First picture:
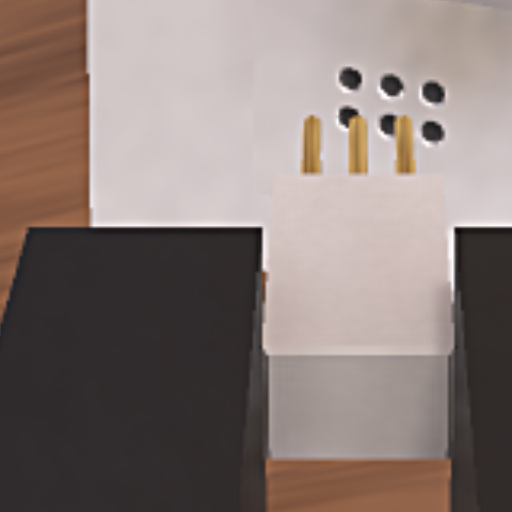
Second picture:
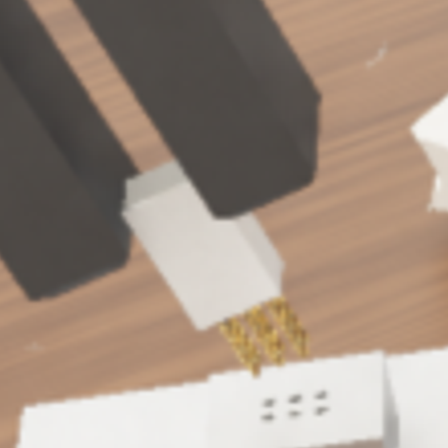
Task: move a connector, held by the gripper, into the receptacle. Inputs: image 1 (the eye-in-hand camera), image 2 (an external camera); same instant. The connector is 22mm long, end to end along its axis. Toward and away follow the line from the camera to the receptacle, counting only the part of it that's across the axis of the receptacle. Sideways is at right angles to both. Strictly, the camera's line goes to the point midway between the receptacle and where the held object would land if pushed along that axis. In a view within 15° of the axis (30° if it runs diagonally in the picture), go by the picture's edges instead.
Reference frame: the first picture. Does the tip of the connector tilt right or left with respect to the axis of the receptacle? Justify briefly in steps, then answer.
Tip at (358, 143)
20 mm back along its center line: (358, 377)
If it were straight, that would be at (229, 344)
The difference has a component of 126.9 px right
At about 22.05 px/mm, that's 126.9 / 22.05 = 5.8 mm
Its rear end leans asin(5.8 / 20) = 17° that way, so its tip points left
Answer: Left
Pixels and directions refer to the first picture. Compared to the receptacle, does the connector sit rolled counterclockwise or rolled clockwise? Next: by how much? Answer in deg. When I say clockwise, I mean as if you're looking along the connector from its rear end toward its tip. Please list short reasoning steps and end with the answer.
Across its tip, its midline runs from (306, 143) to (410, 143)
Matched to the receptacle, that would run from (306, 143) to (410, 144)
So it's rolled about 1° counterclockwise
Answer: Counterclockwise, 1°
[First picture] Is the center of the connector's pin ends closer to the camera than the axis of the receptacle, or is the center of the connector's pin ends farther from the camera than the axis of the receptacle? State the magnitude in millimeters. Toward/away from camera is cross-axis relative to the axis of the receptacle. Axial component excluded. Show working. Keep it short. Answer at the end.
The first picture: tip at (358, 143), receptacle at (390, 106)
The second picture: tip at (282, 358), receptacle at (295, 405)
Let g be the gap along the axis, d the offset away from the first picture's camera, and s the offset to the right in the first picture
s ≈ -0.4 mm
In the first picture it looks 2.7 mm out along the axis: 0.52 g + 0.86 d = 2.7
In the second picture it looks 4.7 mm out along the axis: 0.83 g + 0.44 d + 0.34 s = 4.7
Solving: g = 6.1 mm, d = -0.6 mm
Answer: Closer, 0.6 mm
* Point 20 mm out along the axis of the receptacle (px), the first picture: (275, 287)
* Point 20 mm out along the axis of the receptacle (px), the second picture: (251, 235)
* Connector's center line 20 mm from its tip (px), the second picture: (175, 195)
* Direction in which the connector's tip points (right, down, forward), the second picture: [0.36, 0.74, 0.57]
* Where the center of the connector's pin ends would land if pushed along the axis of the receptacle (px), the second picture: (295, 410)
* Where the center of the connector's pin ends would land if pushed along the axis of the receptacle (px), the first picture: (389, 94)
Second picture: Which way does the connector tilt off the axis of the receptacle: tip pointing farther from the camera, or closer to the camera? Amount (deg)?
Closer, 6°
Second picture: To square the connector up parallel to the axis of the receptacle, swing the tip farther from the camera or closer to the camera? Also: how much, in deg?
Farther, 6°
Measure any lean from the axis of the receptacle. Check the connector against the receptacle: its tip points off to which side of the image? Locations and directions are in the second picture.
Right
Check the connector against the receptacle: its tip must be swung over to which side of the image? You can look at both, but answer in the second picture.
Left
